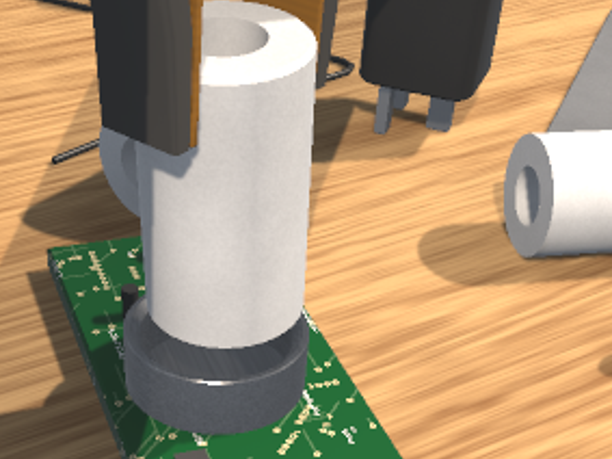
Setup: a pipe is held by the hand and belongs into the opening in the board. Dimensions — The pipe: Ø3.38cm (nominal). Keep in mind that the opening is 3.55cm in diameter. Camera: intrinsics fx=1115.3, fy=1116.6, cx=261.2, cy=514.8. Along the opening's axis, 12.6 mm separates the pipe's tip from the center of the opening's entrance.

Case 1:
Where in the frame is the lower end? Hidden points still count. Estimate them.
(225, 299)
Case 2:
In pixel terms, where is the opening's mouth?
(216, 325)
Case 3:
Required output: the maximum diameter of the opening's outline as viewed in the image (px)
155 px
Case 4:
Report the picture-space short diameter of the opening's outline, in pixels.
89 px
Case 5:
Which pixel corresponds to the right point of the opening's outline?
(294, 328)
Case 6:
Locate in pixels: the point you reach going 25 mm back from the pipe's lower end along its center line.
(224, 195)
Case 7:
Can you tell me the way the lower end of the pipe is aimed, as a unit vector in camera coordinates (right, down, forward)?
[-0.02, 0.69, 0.72]
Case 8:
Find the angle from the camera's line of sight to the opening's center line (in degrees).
56°
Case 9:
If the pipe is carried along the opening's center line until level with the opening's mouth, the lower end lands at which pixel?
(223, 347)
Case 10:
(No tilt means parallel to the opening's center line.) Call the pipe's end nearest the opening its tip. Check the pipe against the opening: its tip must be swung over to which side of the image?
Left
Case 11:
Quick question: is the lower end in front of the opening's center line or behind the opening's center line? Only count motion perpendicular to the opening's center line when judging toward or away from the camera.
in front
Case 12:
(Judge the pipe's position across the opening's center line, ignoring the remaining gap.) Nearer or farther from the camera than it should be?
nearer
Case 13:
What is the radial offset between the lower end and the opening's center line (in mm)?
8.4 mm
